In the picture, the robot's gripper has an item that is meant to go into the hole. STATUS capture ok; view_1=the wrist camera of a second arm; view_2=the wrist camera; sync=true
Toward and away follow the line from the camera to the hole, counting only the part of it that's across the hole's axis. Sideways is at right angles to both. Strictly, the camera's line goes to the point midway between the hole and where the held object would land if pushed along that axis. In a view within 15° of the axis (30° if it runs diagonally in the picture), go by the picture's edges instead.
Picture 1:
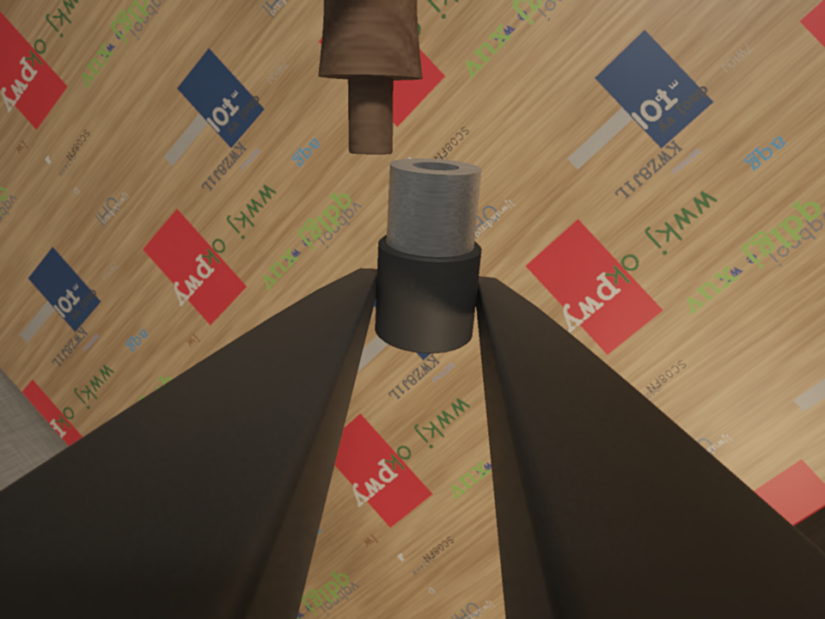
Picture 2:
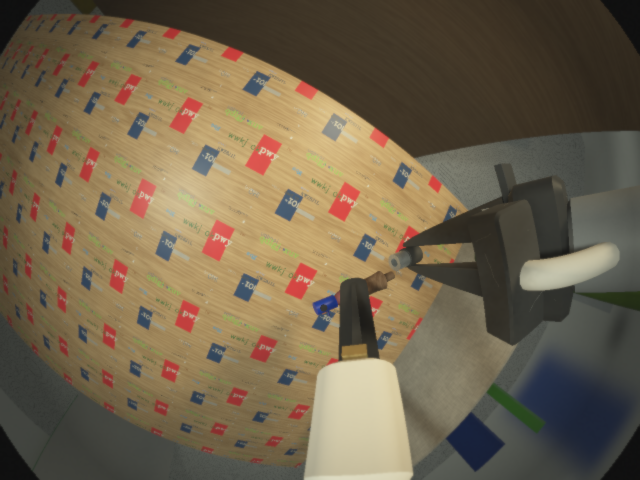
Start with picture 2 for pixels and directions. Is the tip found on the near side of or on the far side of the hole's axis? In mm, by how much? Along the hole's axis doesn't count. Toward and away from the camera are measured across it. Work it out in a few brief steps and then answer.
Picture 2: tip at (392, 274), hole at (394, 262)
Picture 1: tip at (370, 153), hole at (435, 166)
Let g be the gap along the axis, d the offset away from picture 2's camera, and s the offset downward in picture 2
s ≈ 9.8 mm
In picture 2 it looks 6.0 mm out along the axis: 0.77 g + 0.64 d - 0.02 s = 6.0
In picture 1 it looks 1.5 mm out along the axis: 0.99 g + 0.15 d - 0.05 s = 1.5
Solving: g = 0.7 mm, d = 8.9 mm
Answer: 8.9 mm to the far side

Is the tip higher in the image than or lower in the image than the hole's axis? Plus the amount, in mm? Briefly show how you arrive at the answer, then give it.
Tip at (392, 274), hole at (394, 262)
Gap along the axis ≈ 0.5 mm
Pushed straight in, it lands at (392, 274)
Its miss has a component of 10.4 px toward the bottom of the picture
Scale that way ≈ 1.06 px/mm
Offset = 10.4 / 1.06 = 9.8 mm
Answer: 9.8 mm lower

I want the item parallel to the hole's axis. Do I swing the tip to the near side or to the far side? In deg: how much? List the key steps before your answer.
If it were straight, the item would be seen about 52° from end-on
It's seen about 57° from end-on
Its tail end leans 57 - 52 = 5° to the far side, so its tip points to the near side
Answer: 5° to the far side

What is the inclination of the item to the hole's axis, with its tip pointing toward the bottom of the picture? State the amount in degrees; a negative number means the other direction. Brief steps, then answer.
Tip at (392, 274)
50 mm back along its center line: (347, 295)
If it were straight, that would be at (349, 293)
The difference has a component of 1.0 px toward the bottom of the picture
At about 1.16 px/mm, that's 1.0 / 1.16 = 0.9 mm
Its tail end leans asin(0.9 / 50) = 1° that way, so its tip points toward the top of the picture
Answer: -1
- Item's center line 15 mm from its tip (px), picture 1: (370, 64)
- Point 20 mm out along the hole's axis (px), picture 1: (445, 39)
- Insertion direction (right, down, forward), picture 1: [-0.06, 0.92, 0.39]
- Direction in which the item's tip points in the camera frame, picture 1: [-0.02, 0.95, 0.31]
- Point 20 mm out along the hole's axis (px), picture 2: (378, 269)
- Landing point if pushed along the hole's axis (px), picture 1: (370, 156)

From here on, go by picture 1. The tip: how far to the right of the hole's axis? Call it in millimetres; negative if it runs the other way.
-11.7

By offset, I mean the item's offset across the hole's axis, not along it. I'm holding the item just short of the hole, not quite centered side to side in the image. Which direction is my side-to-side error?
Leftward.
